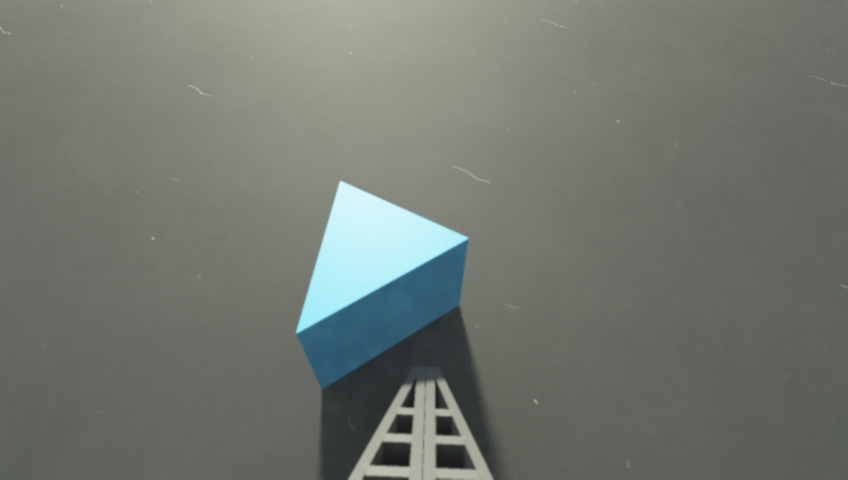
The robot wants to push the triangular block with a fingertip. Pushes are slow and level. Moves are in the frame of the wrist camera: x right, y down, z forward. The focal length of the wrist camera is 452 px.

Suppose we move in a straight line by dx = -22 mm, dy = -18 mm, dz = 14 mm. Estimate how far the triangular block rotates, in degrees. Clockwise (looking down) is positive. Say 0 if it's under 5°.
23

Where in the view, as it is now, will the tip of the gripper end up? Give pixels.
[365, 319]
